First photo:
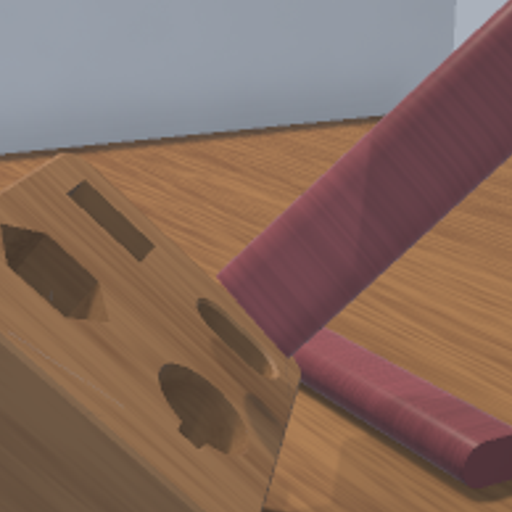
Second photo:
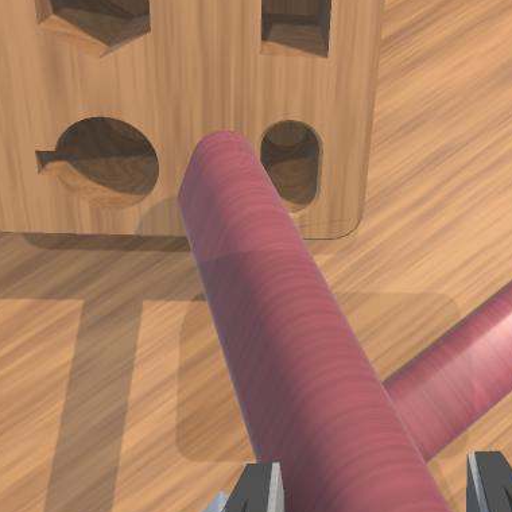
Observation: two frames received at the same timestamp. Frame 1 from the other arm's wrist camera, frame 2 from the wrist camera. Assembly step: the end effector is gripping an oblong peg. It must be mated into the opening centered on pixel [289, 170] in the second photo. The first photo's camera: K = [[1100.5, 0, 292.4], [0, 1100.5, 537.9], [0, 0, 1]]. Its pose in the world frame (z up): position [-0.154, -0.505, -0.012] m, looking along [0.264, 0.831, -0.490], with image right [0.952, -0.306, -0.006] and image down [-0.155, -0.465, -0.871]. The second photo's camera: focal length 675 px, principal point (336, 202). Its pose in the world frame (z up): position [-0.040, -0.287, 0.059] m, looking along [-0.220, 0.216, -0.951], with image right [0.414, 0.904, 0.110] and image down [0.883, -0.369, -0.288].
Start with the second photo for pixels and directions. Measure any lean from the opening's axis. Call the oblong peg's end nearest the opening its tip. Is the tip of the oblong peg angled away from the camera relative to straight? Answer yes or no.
no
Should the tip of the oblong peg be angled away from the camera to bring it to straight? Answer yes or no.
yes
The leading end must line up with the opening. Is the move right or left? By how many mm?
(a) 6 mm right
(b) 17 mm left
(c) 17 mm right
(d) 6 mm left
c
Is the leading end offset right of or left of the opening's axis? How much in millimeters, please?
17 mm left
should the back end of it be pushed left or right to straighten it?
left
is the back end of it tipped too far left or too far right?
right
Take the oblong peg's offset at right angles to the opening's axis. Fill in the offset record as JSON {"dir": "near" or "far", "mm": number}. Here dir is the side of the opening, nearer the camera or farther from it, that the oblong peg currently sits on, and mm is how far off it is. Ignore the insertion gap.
{"dir": "near", "mm": 2}
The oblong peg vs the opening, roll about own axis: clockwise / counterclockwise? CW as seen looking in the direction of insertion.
clockwise
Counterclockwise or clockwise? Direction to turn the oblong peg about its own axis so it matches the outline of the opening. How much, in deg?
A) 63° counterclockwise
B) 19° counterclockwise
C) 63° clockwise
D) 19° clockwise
B
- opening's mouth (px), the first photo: (238, 338)
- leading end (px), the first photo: (252, 317)
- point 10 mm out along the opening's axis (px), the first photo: (266, 310)
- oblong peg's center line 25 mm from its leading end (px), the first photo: (336, 239)
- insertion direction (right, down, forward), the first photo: [-0.68, 0.59, 0.42]
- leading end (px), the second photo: (215, 178)
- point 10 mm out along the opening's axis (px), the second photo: (290, 188)
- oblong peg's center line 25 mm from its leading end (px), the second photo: (241, 239)
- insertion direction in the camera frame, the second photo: [-0.08, -0.46, 0.89]
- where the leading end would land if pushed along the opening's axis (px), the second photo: (219, 156)
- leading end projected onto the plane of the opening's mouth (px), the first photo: (216, 354)
